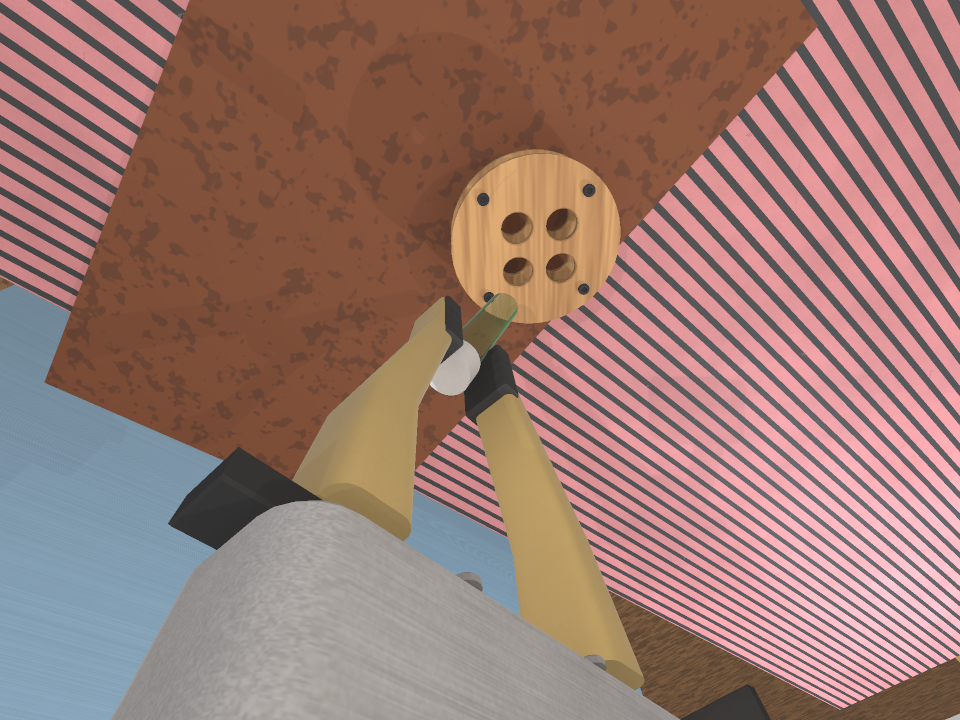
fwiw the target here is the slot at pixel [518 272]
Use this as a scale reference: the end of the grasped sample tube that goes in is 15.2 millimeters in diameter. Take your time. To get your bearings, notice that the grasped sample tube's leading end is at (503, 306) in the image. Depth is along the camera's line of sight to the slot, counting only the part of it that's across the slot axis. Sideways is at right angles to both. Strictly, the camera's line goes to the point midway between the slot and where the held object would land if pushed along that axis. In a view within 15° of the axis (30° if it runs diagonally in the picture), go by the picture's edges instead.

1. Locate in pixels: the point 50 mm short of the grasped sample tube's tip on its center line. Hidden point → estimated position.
(471, 344)
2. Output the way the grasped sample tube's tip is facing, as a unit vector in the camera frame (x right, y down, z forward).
[0.32, -0.42, 0.85]
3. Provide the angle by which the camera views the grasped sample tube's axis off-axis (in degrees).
24.2°
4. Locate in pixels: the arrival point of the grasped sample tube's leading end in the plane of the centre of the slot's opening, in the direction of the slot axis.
(498, 287)
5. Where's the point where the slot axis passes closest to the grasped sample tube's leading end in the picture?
(525, 290)
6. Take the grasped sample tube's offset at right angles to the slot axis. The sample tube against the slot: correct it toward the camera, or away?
toward the camera
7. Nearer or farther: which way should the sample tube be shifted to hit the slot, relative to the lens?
Nearer
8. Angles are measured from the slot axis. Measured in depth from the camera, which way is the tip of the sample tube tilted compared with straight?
Away from the camera
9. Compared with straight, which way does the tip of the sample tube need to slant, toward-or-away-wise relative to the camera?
Toward the camera
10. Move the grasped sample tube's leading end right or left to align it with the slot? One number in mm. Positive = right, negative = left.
13
